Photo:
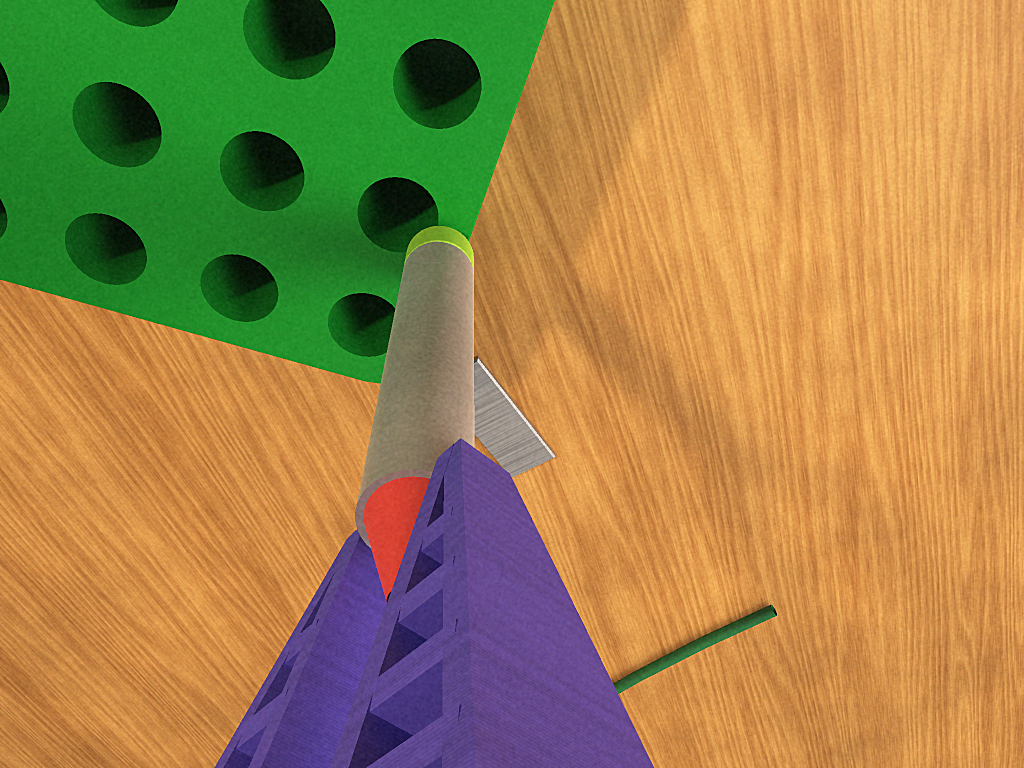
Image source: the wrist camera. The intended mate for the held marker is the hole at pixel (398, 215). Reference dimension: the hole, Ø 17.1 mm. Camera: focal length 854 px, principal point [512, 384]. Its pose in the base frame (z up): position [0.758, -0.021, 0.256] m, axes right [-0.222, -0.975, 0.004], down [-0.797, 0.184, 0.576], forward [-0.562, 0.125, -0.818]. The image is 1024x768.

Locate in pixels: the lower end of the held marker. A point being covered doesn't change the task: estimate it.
[440, 256]
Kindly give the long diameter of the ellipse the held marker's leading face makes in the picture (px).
58 px
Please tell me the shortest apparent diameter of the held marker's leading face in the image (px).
54 px
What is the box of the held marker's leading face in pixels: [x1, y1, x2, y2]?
[411, 229, 469, 283]
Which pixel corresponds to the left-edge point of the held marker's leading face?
[411, 250]
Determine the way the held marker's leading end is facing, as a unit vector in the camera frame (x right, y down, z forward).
[-0.04, -0.48, 0.88]
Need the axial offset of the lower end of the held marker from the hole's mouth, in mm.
1.9 mm
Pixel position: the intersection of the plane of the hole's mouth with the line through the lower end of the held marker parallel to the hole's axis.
[440, 252]
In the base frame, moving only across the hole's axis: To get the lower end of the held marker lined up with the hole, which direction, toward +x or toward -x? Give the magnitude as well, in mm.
+x, 10.3 mm
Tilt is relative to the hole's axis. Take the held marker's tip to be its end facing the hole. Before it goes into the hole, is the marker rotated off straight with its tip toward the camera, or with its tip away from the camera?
It's rotated with its tip away from the camera.
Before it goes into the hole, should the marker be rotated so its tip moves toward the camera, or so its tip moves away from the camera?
It should be rotated so its tip moves toward the camera.
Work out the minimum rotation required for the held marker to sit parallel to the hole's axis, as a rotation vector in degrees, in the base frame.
[-3, -6, 0]
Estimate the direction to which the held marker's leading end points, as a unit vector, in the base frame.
[-0.10, 0.06, -0.99]
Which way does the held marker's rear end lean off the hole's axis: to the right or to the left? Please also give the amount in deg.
0°
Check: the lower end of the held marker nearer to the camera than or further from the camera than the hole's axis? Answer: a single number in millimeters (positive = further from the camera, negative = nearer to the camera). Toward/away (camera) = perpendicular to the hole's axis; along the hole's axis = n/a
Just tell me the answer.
6.4
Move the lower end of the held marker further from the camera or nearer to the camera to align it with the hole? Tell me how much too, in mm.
nearer, 6.4 mm
